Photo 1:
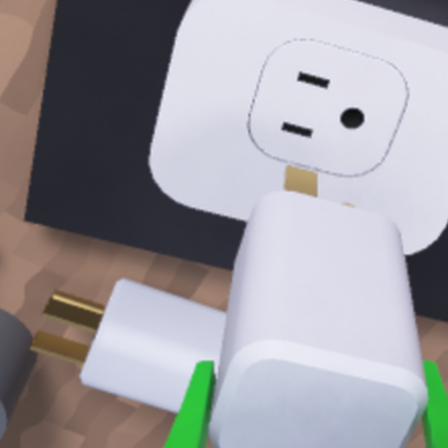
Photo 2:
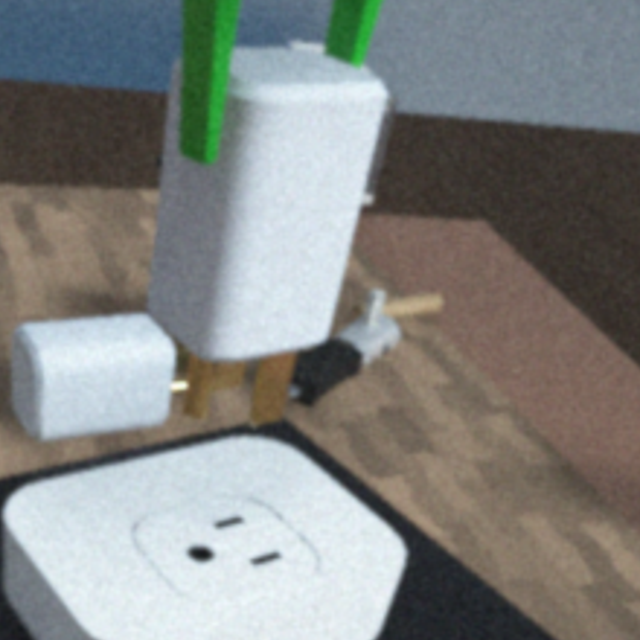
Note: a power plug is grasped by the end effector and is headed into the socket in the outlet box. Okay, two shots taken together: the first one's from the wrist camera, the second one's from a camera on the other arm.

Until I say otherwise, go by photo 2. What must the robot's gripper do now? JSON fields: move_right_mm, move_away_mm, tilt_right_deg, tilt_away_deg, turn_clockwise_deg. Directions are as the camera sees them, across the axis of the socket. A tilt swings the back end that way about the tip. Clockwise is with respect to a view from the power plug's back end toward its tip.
{"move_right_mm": 5.5, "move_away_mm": -6.3, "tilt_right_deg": 0, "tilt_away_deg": 0, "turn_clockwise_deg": 0}
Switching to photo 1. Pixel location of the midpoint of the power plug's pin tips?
x=316, y=204
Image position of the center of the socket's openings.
x=327, y=111
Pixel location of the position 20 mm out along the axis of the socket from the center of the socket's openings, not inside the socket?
x=328, y=155
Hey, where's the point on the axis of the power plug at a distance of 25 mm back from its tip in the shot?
x=316, y=284
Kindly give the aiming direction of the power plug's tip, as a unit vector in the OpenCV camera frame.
[0.00, -0.46, 0.89]
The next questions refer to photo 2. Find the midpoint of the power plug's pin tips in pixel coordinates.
x=221, y=410
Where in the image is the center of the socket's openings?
x=225, y=546
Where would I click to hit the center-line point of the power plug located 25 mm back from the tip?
x=245, y=273
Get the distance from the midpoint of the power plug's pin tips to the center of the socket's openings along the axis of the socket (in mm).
25.3
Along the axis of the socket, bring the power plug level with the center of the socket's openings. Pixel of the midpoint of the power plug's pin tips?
x=201, y=522
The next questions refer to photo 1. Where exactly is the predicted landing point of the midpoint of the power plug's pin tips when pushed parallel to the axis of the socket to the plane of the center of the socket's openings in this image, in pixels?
x=317, y=143
